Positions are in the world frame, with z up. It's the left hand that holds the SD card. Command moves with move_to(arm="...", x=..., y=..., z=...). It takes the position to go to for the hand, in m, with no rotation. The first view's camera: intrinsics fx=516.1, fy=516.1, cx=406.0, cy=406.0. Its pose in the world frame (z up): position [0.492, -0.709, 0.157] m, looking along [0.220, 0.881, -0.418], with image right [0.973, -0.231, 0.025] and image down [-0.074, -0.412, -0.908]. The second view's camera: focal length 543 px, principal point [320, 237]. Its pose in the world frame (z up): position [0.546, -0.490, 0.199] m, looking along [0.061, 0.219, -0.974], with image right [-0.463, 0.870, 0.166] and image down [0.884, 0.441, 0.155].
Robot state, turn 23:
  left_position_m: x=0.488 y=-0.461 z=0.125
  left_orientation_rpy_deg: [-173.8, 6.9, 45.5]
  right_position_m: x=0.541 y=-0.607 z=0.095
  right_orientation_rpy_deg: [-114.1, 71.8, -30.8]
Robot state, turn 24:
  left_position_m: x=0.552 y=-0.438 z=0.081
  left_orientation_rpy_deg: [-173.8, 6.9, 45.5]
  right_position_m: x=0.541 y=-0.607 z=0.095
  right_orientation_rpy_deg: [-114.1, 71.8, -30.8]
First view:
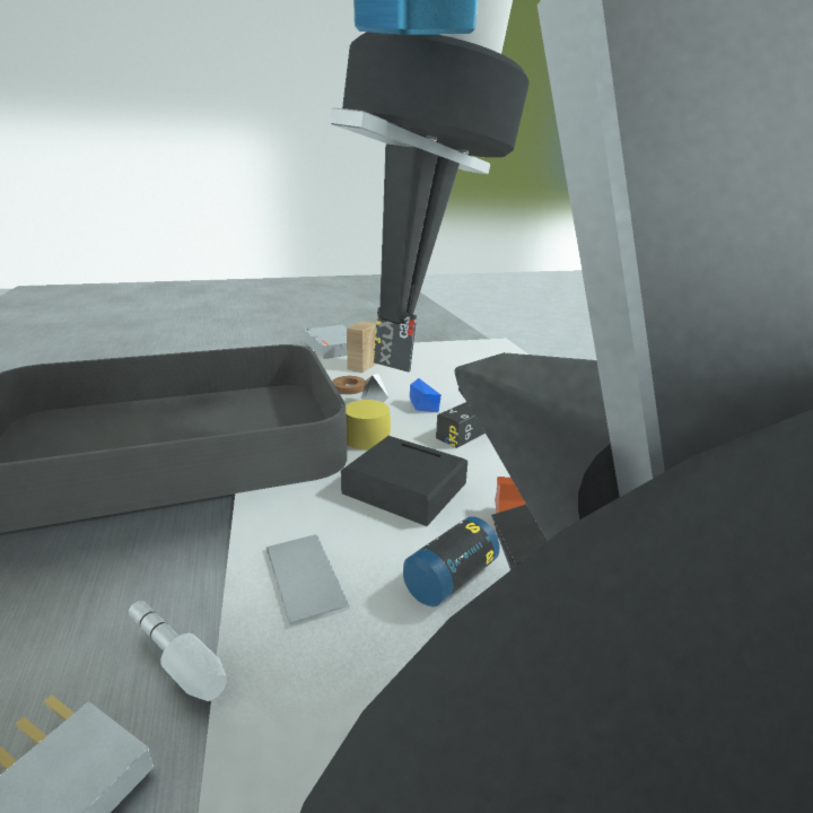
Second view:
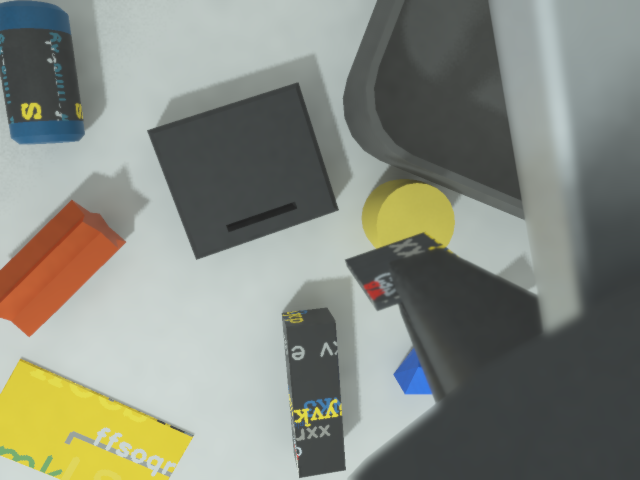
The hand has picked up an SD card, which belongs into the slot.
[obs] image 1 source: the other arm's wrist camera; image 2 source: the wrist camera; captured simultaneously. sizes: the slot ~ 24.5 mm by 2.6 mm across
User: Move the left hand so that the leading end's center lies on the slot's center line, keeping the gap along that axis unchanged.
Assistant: move_to(arm="left", x=0.563, y=-0.469, z=0.081)
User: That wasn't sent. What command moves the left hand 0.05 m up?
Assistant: move_to(arm="left", x=0.552, y=-0.438, z=0.131)
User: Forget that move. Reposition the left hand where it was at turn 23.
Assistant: move_to(arm="left", x=0.488, y=-0.461, z=0.125)
